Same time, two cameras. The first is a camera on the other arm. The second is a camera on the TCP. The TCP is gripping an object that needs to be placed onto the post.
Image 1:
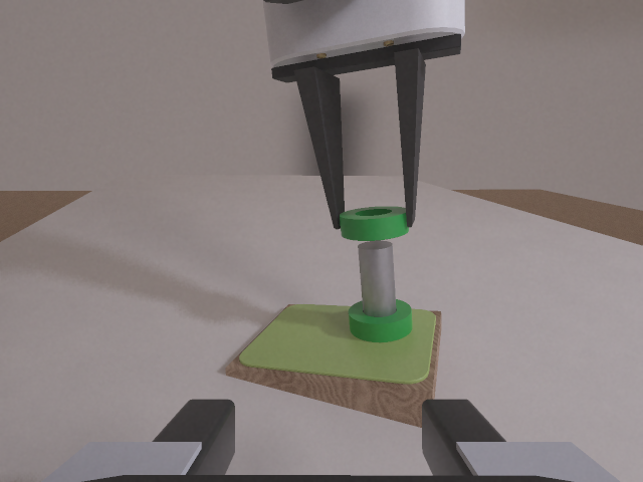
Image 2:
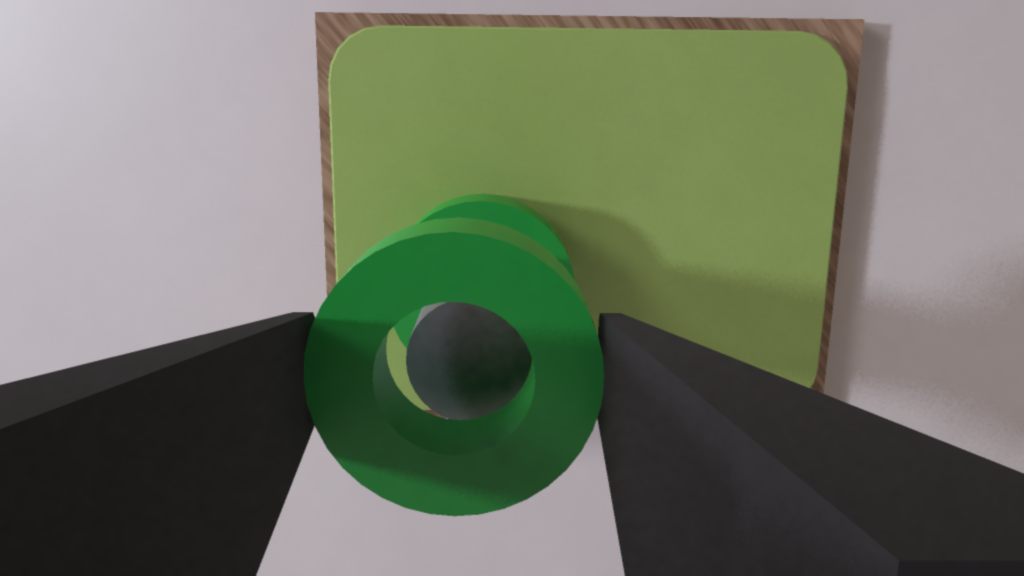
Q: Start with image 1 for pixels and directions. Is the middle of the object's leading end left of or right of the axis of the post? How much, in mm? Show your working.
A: Leading end at [374, 232], post at [374, 245]
Gap along the axis ≈ 9.0 mm
Pushed straight on, it lands at [375, 247]
Its miss has a component of 0.6 px right
Scale that way ≈ 1.66 px/mm
Offset = 0.6 / 1.66 = 0.4 mm
So: right, 0.4 mm

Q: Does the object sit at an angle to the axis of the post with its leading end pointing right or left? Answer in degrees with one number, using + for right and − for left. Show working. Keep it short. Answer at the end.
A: Leading end at [374, 232]
10 mm back along its center line: [373, 216]
If it were straight, that would be at [373, 216]
The difference has a component of 0.0 px left
At about 1.71 px/mm, that's 0.0 / 1.71 = 0.0 mm
Its rear end leans asin(0.0 / 10) = 0° that way
So: 0

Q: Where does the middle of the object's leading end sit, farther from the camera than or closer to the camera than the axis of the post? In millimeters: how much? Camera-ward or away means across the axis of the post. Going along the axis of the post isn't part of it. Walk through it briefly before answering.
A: Image 1: leading end at [374, 232], post at [374, 245]
Image 2: leading end at [459, 351], post at [471, 361]
Let g be the gap along the axis, d the offset away from image 1's camera, and s the offset to the right in image 1
s ≈ 0.4 mm
In image 1 it looks 7.4 mm out along the axis: 0.97 g + 0.26 d = 7.4
In image 2 it looks -1.3 mm out along the axis: 0.33 g + 0.89 d + 0.32 s = -1.3
Solving: g = 8.9 mm, d = -4.9 mm
So: closer, 4.9 mm
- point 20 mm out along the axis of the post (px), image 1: [372, 212]
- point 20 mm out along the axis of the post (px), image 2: [465, 409]
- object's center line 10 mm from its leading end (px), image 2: [455, 374]
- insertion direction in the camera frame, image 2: [0.00, -0.24, 0.97]
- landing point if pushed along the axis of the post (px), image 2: [463, 333]
